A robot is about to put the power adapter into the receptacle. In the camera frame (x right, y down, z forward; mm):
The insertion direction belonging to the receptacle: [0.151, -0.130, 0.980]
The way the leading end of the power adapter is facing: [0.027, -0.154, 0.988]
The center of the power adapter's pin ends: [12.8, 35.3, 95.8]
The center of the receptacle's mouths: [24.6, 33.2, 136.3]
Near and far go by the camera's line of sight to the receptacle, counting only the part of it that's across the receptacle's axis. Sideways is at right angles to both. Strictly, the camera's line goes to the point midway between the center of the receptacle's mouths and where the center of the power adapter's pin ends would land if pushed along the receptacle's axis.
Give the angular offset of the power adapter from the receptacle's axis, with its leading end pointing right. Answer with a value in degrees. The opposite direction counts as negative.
-7
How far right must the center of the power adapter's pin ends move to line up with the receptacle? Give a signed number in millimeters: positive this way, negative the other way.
5
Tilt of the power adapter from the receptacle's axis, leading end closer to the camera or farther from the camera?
Closer
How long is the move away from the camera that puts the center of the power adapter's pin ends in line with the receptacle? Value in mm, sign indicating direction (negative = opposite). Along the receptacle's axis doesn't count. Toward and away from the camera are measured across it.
3
